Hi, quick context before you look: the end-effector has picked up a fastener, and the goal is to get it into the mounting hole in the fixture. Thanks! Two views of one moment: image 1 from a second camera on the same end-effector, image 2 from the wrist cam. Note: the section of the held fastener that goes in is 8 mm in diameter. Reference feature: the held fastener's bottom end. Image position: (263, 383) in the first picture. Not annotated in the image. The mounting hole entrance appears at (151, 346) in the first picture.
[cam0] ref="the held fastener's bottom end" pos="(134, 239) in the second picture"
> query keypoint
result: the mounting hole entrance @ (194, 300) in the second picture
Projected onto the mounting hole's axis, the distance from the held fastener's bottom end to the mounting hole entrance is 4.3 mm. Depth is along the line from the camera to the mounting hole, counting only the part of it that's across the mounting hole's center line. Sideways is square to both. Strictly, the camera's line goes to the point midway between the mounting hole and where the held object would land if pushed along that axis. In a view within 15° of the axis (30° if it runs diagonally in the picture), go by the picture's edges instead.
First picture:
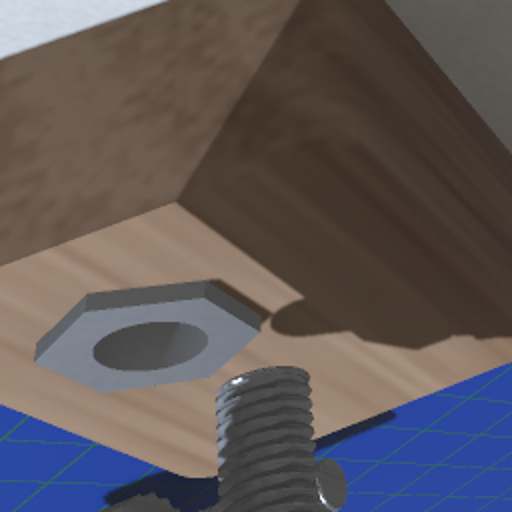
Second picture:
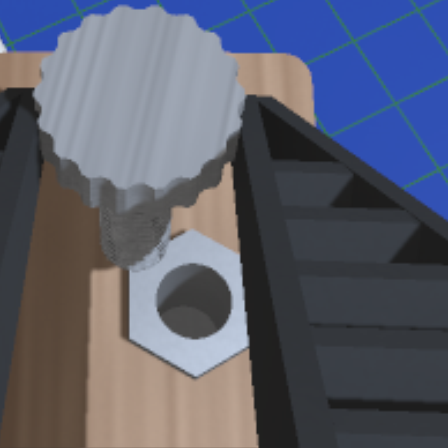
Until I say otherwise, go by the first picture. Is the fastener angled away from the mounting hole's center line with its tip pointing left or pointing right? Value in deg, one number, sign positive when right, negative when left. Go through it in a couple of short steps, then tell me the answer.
Tip at (263, 383)
10 mm back along its center line: (269, 494)
If it were straight, that would be at (262, 492)
The difference has a component of 7.3 px right
At about 13.22 px/mm, that's 7.3 / 13.22 = 0.6 mm
Its tail end leans asin(0.6 / 10) = 3° that way, so its tip points left
Final answer: -3
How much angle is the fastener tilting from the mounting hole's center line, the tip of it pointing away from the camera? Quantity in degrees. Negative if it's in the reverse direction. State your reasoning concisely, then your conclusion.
Tip at (263, 383)
10 mm back along its center line: (269, 494)
If it were straight, that would be at (262, 492)
The difference has a component of 3.4 px away from the camera
At about 4.75 px/mm, that's 3.4 / 4.75 = 0.7 mm
Its tail end leans asin(0.7 / 10) = 4° that way, so its tip points towards the camera
Final answer: -4
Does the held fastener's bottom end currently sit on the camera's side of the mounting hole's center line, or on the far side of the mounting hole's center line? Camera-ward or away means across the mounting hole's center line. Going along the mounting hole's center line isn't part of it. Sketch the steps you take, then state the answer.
The first picture: tip at (263, 383), mounting hole at (151, 346)
The second picture: tip at (134, 239), mounting hole at (194, 300)
Let g be the gap along the axis, d the offset away from the first picture's camera, and s the offset to the right in the first picture
s ≈ 9.0 mm
In the first picture it looks 4.2 mm out along the axis: 0.88 g + 0.47 d - 0.02 s = 4.2
In the second picture it looks 4.9 mm out along the axis: 0.26 g + 0.92 d + 0.29 s = 4.9
Solving: g = 4.3 mm, d = 1.3 mm
Final answer: far side
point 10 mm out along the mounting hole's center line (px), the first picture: (143, 456)
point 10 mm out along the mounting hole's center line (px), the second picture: (199, 277)
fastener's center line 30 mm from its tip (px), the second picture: (138, 116)
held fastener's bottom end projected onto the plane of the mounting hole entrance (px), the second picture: (134, 250)
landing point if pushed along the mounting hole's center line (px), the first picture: (263, 340)
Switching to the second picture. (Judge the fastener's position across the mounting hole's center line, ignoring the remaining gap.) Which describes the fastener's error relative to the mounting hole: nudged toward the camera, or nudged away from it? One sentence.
It's nudged away from the camera.
